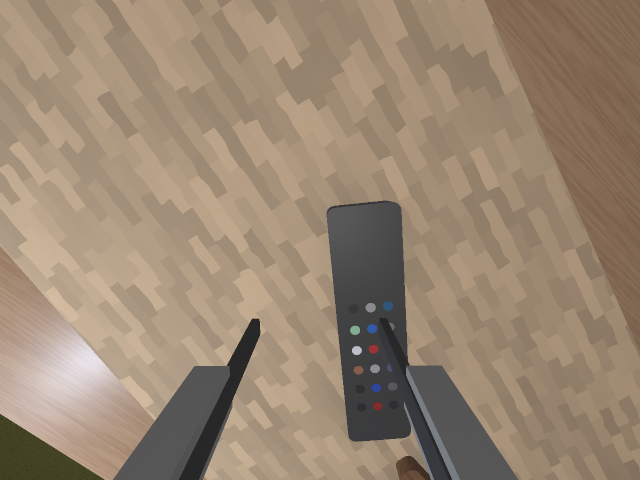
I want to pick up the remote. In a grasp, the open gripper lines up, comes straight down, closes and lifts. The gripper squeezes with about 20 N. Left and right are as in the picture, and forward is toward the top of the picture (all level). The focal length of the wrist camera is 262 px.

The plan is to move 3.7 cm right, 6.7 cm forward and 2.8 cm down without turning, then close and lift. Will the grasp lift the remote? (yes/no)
yes

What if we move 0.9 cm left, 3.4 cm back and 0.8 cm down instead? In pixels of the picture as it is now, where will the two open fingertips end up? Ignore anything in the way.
(252, 364) and (359, 364)

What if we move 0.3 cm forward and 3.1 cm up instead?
(246, 351) and (390, 351)
